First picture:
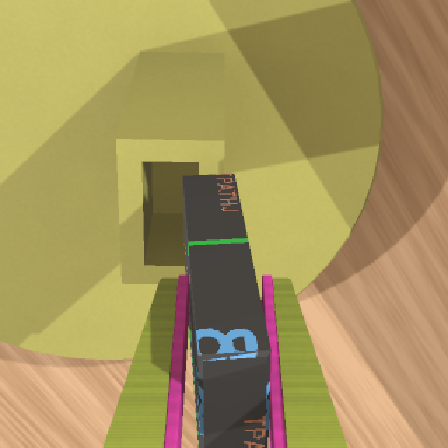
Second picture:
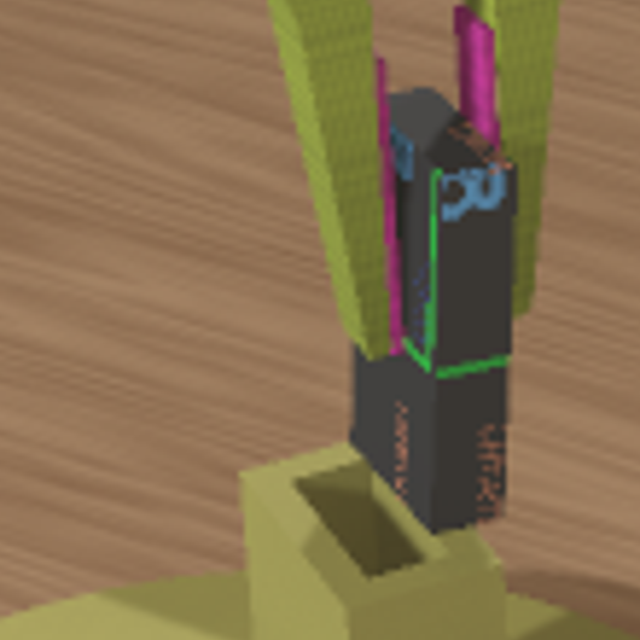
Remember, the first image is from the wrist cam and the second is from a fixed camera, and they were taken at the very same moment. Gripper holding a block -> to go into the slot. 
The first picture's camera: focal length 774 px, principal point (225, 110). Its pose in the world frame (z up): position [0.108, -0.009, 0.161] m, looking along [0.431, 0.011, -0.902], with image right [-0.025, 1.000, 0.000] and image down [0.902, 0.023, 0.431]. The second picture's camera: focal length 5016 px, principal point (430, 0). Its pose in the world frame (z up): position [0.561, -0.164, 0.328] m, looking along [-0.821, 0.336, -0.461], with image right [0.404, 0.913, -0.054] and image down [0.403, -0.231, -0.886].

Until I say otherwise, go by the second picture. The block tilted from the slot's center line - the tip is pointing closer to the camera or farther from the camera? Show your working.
If it were straight, the block would be seen about 57° from end-on
It's seen about 59° from end-on
Its rear end leans 59 - 57 = 2° farther from the camera, so its tip points closer to the camera
So: Closer

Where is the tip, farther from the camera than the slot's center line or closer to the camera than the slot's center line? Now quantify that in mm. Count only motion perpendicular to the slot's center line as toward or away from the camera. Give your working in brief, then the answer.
The second picture: tip at (425, 484), slot at (369, 517)
The first picture: tip at (208, 224), slot at (170, 215)
Let g be the gap along the axis, d the offset away from the second picture's camera, and s the offset to the right in the second picture
s ≈ 5.7 mm
In the second picture it looks 2.8 mm out along the axis: 0.84 g + 0.55 d = 2.8
In the first picture it looks 0.8 mm out along the axis: 0.55 g - 0.8 d + 0.22 s = 0.8
Solving: g = 2.0 mm, d = 2.0 mm
So: 2.0 mm farther

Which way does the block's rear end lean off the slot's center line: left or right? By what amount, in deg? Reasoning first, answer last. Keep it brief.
Tip at (425, 484)
30 mm back along its center line: (435, 212)
If it were straight, that would be at (408, 219)
The difference has a component of 26.9 px right
At about 10.49 px/mm, that's 26.9 / 10.49 = 2.6 mm
Its rear end leans asin(2.6 / 30) = 5° that way, so its tip points left
So: 5 degrees right

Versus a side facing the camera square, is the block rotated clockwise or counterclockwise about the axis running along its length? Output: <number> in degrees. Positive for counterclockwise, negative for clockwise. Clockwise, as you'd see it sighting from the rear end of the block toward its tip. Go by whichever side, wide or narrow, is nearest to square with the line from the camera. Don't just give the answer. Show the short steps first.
Across its tip, its midline runs from (393, 491) to (457, 477)
Square to the camera, that would run from (390, 483) to (461, 485)
So it's rolled about 26° counterclockwise
So: 26
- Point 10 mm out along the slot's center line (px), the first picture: (166, 253)
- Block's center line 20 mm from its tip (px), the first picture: (220, 308)
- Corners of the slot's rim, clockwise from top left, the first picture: (141, 161), (199, 162), (197, 266), (144, 265)
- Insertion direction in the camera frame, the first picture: [0.00, -0.43, 0.90]
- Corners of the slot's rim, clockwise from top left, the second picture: (289, 480), (371, 457), (450, 554), (367, 579)
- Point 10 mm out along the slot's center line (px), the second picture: (363, 430)
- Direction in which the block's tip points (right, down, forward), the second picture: [-0.03, 0.91, 0.42]
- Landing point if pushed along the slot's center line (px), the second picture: (427, 501)
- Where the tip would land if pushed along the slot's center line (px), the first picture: (209, 217)

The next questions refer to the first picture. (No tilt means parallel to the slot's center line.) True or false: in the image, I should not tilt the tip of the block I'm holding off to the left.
True

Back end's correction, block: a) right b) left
b
